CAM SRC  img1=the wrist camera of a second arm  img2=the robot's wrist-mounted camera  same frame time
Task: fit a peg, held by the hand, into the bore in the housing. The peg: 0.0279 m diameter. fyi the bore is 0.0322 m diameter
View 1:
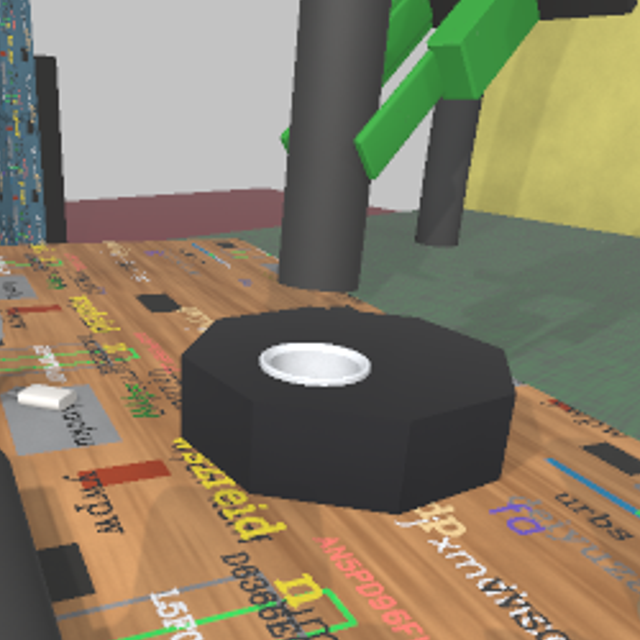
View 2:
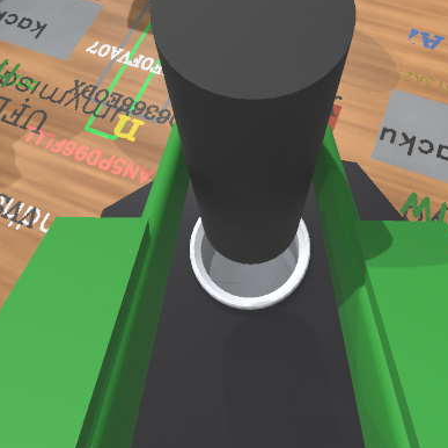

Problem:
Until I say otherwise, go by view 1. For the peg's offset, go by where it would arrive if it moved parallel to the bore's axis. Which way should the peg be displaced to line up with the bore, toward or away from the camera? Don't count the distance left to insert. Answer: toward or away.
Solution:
toward

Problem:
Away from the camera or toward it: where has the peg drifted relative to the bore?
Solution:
Away from it

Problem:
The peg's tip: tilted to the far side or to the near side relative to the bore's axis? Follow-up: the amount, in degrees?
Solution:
Near side, 6°

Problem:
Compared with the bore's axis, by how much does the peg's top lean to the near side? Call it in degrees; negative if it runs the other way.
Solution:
-6

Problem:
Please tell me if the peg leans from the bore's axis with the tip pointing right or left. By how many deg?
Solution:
Left, 1°

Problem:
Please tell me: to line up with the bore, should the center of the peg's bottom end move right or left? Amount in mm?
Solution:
Right, 1.1 mm

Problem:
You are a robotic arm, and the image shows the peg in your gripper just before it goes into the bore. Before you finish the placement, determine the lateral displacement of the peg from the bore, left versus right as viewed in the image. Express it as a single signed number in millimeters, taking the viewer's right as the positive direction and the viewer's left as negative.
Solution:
-1.1 mm
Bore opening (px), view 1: (315,359)
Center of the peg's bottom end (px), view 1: (317,284)
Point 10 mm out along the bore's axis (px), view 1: (317,332)
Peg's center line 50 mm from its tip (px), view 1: (333,128)
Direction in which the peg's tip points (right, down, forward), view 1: [-0.08, 0.95, 0.30]
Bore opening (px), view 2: (249,245)
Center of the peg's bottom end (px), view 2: (250,214)
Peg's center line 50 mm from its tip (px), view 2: (251,145)
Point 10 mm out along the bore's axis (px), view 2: (248,234)
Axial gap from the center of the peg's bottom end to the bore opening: 26.6 mm
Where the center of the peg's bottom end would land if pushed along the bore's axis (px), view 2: (254,245)
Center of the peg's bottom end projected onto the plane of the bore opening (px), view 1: (312,358)

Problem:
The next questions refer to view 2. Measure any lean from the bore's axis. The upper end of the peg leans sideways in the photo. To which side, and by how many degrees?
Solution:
Right, 2°

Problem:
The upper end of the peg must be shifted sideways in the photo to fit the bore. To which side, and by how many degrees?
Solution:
Left, 2°
